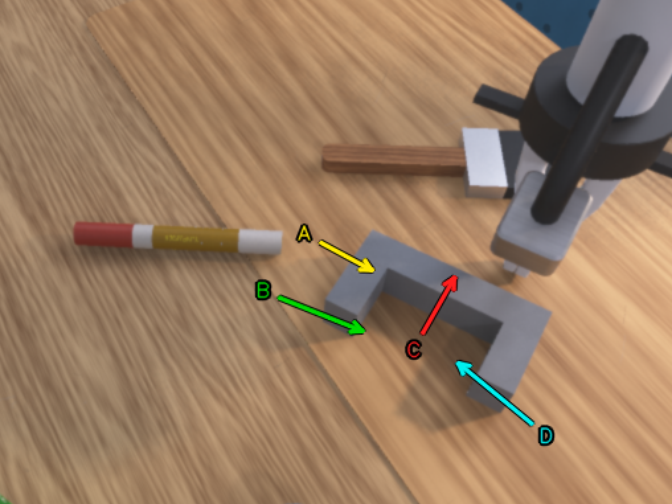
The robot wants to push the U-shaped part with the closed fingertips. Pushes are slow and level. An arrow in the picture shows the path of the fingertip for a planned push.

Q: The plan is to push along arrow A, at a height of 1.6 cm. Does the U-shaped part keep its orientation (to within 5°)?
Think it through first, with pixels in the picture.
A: The push goes from (321, 242) to (371, 270).
In the picture, it goes mostly right.
The center of mass is at (438, 307).
The push's line passes through the center of mass.
Pushing right, through the center of mass, slides it with almost no turn.
Answer: Yes.
